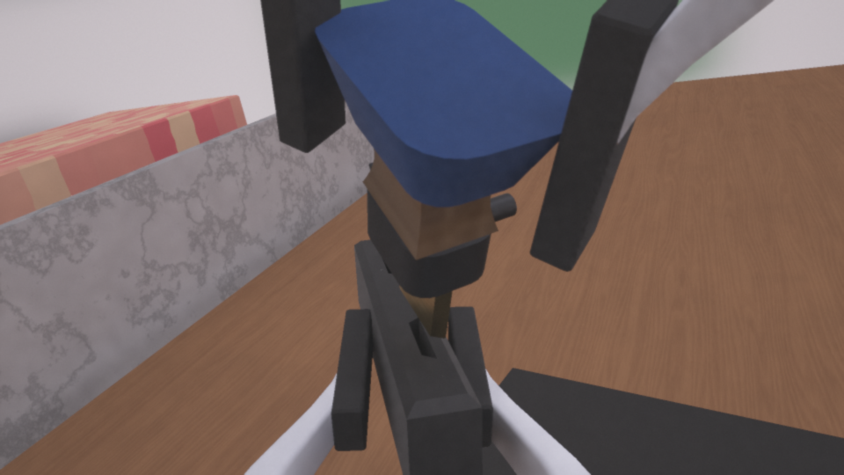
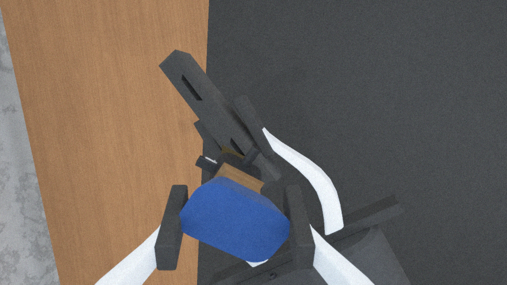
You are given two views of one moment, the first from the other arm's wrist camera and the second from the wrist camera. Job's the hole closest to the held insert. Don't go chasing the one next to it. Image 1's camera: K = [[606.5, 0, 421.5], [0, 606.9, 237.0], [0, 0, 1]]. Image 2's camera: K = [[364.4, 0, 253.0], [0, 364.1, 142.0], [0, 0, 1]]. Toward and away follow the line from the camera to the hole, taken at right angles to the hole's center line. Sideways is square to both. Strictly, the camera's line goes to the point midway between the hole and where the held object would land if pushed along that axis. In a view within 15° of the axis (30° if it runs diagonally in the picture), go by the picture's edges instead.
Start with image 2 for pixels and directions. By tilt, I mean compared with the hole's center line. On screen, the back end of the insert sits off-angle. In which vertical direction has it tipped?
Down
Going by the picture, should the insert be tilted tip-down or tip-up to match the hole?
tip-down
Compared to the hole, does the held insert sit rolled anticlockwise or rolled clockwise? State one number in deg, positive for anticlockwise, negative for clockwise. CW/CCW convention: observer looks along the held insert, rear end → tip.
+16
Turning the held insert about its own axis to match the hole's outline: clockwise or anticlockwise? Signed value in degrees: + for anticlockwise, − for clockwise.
-16
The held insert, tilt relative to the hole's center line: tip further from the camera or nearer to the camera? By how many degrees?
6 degrees further
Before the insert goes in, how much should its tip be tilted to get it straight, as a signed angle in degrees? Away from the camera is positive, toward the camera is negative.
-6°
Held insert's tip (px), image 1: (419, 309)
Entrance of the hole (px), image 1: (421, 337)
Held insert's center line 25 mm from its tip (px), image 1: (426, 221)
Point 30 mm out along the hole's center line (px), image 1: (415, 198)
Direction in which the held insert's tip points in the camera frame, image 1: [-0.05, 0.70, 0.71]
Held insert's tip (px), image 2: (235, 154)
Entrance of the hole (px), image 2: (239, 152)
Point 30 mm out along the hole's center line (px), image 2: (220, 161)
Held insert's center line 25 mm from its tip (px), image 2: (235, 180)
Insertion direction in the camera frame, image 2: [0.26, -0.11, 0.96]
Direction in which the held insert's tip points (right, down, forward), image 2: [-0.04, -0.45, 0.89]
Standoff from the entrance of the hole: 6.3 mm
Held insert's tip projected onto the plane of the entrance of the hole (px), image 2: (239, 152)
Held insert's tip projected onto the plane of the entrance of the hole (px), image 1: (420, 337)
